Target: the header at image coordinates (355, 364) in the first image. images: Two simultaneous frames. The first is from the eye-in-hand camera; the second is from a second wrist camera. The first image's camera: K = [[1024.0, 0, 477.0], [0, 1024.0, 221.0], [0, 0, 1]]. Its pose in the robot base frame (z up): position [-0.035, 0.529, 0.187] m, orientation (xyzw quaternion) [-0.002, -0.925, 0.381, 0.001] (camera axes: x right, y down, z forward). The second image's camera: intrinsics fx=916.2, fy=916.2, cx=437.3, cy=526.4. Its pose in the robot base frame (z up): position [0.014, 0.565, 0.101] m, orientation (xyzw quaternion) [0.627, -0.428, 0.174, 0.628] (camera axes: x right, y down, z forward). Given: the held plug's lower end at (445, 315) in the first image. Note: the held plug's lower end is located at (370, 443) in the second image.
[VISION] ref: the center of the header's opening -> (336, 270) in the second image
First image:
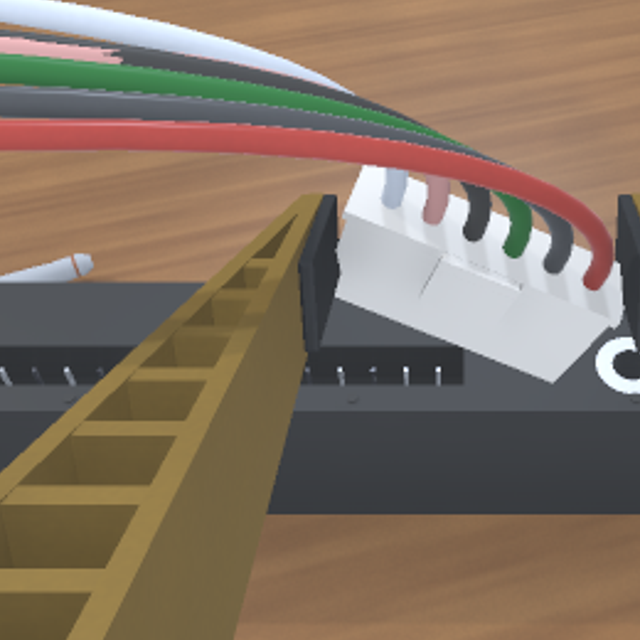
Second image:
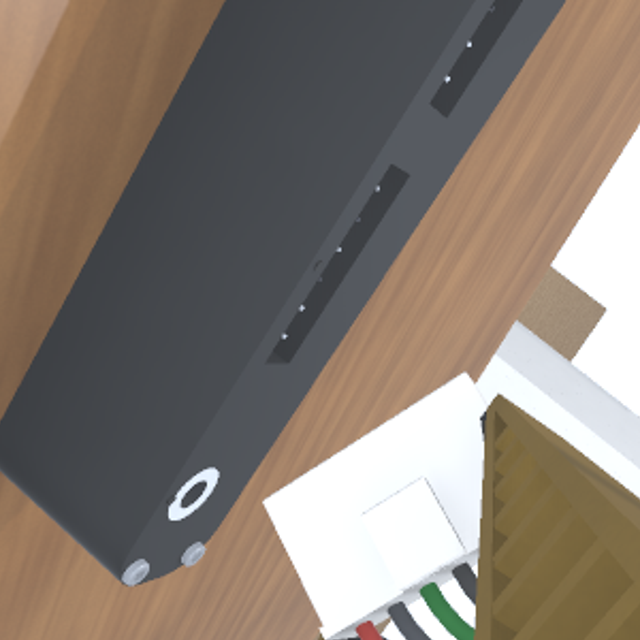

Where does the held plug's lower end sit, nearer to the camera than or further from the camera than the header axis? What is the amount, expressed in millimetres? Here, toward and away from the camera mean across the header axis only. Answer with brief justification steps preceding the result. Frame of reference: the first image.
The first image: leading end at (445, 315), header at (355, 364)
The second image: leading end at (370, 443), header at (336, 270)
Let g be the gap along the axis, d the offset away from the first image's camera, and s the offset to the right in the first image
s ≈ 15.8 mm
In the first image it looks 5.5 mm out along the axis: 0.61 g + 0.79 d - 0.05 s = 5.5
In the second image it looks 20.7 mm out along the axis: 0.92 g + 0.38 d + 0.12 s = 20.7
Solving: g = 25.2 mm, d = -11.5 mm
Final answer: 11.5 mm nearer
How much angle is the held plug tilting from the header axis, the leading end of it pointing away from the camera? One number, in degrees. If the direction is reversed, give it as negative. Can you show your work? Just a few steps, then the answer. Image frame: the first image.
Leading end at (445, 315)
20 mm back along its center line: (481, 259)
If it were straight, that would be at (442, 226)
The difference has a component of 28.7 px nearer to the camera
At about 5.09 px/mm, that's 28.7 / 5.09 = 5.6 mm
Its back end leans asin(5.6 / 20) = 16° that way, so its leading end points further from the camera
Final answer: 16
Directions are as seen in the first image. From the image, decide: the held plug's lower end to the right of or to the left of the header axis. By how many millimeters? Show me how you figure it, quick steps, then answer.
Leading end at (445, 315), header at (355, 364)
Gap along the axis ≈ 25.1 mm
Pushed straight in, it lands at (448, 406)
Its miss has a component of 88.8 px to the right
Scale that way ≈ 5.62 px/mm
Offset = 88.8 / 5.62 = 15.8 mm
Final answer: 15.8 mm right
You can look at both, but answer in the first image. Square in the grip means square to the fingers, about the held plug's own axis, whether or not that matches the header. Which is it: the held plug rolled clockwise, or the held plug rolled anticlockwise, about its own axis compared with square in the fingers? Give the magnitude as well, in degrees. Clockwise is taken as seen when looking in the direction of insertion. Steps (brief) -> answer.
Across its leading end, its midline runs from (330, 269) to (558, 360)
Square in the fingers, that would run from (322, 300) to (561, 329)
So it's rolled about 16° clockwise
Final answer: 16 degrees clockwise
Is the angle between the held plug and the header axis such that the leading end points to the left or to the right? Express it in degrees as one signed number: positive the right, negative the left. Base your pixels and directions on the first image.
-14
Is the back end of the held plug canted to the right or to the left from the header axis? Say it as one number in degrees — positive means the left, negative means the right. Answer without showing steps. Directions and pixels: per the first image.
-14
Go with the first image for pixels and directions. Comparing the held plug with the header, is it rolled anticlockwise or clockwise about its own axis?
clockwise
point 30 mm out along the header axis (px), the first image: (340, 252)
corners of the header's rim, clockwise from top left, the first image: (251, 345), (464, 345), (464, 385), (243, 385)
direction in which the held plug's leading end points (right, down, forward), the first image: [-0.28, 0.48, 0.83]
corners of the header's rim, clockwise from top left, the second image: (391, 163), (410, 175), (288, 364), (264, 363)
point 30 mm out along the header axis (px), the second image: (469, 377)
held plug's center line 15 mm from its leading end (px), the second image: (412, 520)
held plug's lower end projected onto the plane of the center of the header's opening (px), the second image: (259, 350)
